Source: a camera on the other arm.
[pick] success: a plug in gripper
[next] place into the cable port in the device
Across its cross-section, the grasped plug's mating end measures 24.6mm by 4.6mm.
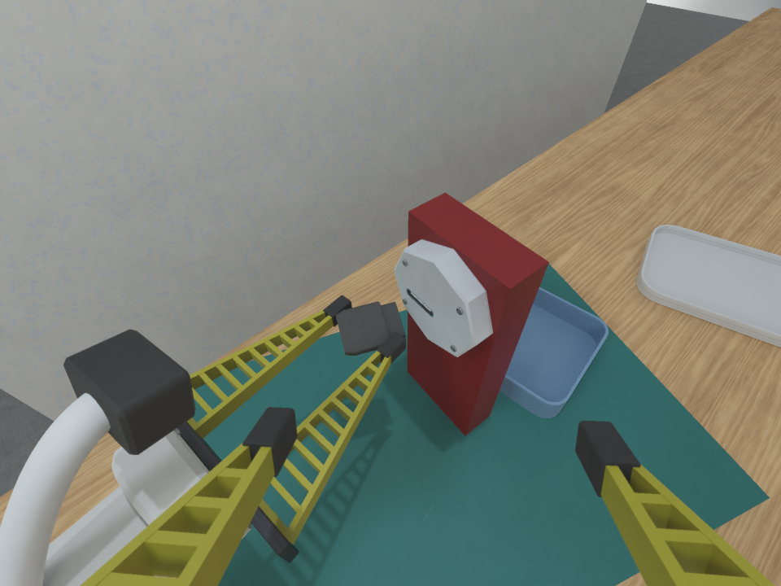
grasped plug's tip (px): x=400, y=319
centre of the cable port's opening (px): x=419, y=302
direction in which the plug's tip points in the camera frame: [0.96, -0.24, 0.14]
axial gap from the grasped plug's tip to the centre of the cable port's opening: 12.9 mm
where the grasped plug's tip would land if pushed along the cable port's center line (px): x=415, y=309
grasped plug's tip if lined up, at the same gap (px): x=403, y=312
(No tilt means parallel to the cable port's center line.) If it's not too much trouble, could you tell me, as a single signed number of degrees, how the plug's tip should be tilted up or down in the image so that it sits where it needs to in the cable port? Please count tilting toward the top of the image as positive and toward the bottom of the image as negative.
+17°
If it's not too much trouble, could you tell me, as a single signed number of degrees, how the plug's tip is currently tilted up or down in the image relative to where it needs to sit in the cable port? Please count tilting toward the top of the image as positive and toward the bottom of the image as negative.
-17°
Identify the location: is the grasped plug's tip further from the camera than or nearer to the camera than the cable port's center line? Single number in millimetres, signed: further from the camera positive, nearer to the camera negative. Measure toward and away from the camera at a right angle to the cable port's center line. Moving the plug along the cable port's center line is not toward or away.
11.2
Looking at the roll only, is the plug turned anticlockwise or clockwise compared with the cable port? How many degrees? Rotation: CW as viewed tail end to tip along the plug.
20° clockwise
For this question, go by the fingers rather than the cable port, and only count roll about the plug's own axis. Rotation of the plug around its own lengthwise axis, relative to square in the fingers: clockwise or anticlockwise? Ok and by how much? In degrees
19° clockwise
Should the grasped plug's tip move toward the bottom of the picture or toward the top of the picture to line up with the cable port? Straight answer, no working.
up
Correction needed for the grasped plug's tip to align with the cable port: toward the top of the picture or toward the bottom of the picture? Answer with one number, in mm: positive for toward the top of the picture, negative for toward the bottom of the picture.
2.6
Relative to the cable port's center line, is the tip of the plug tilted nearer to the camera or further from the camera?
nearer
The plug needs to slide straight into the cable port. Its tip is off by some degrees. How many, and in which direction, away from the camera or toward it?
13 degrees, toward the camera.
